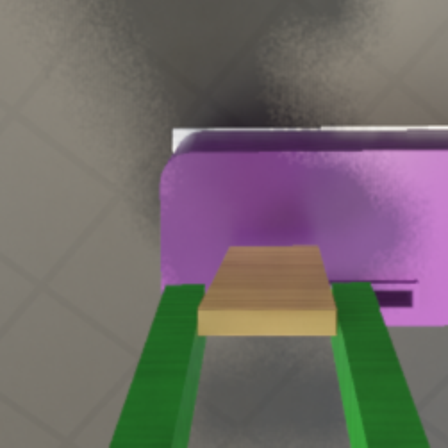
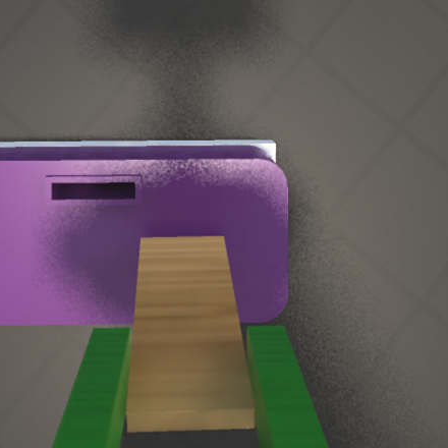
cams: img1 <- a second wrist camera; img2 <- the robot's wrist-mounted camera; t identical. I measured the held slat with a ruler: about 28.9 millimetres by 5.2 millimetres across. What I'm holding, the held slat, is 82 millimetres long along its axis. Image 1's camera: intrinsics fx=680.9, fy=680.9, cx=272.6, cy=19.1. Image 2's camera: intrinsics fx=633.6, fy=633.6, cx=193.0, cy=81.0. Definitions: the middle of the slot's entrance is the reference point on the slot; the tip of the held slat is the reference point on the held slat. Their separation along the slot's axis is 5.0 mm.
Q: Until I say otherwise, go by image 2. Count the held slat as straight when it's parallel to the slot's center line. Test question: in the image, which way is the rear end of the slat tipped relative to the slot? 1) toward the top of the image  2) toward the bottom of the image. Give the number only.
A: 2

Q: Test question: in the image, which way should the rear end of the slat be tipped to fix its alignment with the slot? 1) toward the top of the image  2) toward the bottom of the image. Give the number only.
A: 1

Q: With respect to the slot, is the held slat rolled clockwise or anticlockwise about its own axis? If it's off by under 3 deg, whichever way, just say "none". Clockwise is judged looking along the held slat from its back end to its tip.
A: none

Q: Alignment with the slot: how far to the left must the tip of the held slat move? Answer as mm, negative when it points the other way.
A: 32

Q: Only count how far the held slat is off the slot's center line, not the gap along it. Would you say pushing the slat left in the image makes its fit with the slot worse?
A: No

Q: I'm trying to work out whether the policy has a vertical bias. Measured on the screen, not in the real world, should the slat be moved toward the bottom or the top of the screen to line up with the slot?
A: Top

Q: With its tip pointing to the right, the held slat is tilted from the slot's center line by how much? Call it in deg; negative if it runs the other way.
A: -1.7

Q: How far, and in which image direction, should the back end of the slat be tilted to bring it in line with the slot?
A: 1.7° to the left
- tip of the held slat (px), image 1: (274, 254)
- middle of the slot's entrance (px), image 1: (368, 299)
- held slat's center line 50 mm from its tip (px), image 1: (270, 288)
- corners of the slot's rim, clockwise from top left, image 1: (324, 290), (413, 289), (413, 307), (324, 308)
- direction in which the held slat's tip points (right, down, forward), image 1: [0.02, 0.17, 0.99]
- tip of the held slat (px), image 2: (182, 243)
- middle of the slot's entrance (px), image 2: (93, 191)
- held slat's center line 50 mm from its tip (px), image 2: (186, 332)
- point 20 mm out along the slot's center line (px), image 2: (84, 203)
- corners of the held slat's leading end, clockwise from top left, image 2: (140, 237), (223, 235), (223, 249), (141, 250)
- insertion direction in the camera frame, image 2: [-0.01, -0.04, 1.00]
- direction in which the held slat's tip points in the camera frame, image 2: [-0.04, -0.24, 0.97]
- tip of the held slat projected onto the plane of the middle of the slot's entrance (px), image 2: (182, 239)
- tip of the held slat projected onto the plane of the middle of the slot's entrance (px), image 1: (274, 248)
